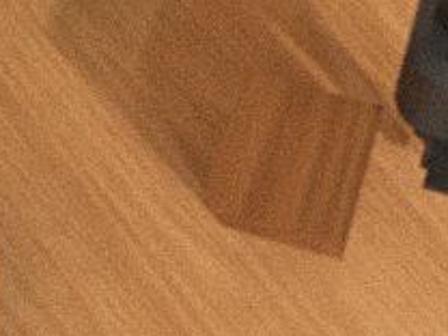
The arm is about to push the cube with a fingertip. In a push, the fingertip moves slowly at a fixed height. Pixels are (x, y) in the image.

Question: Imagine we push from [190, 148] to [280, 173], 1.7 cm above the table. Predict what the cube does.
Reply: It slides along with almost no turn.
